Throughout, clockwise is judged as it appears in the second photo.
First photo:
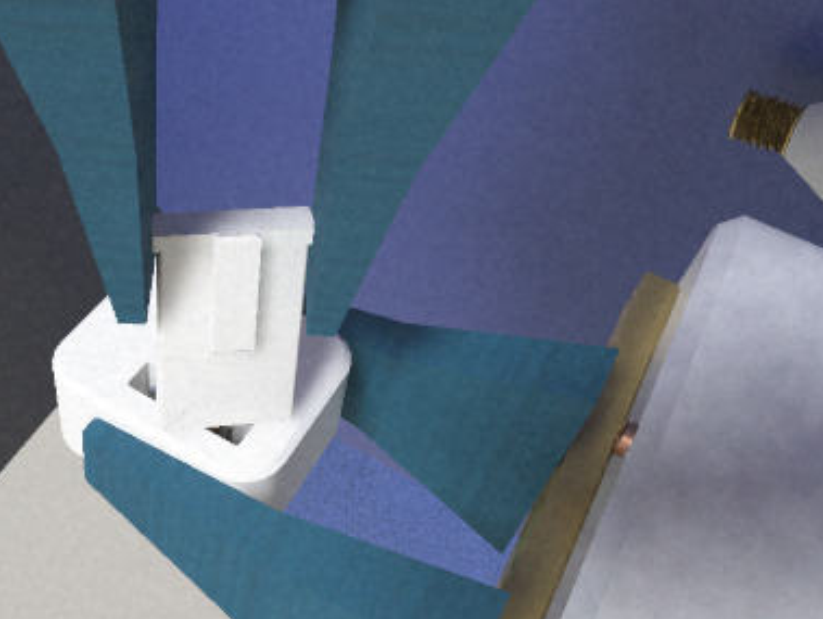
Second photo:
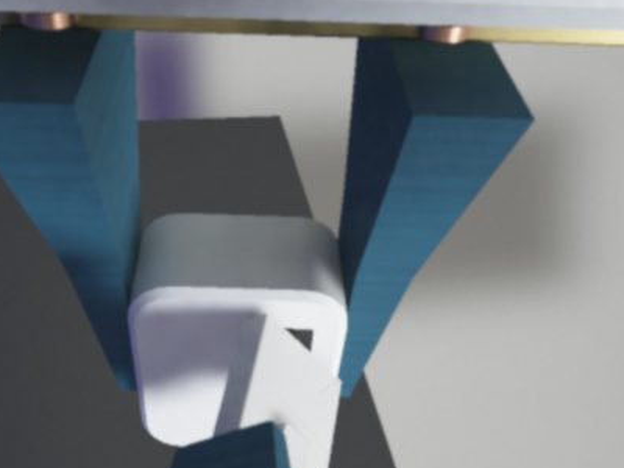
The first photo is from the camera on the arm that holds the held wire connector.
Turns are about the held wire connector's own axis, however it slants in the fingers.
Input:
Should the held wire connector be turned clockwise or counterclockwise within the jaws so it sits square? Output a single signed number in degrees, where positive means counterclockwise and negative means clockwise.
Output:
-11.6

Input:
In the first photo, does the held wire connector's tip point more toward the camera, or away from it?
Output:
Away
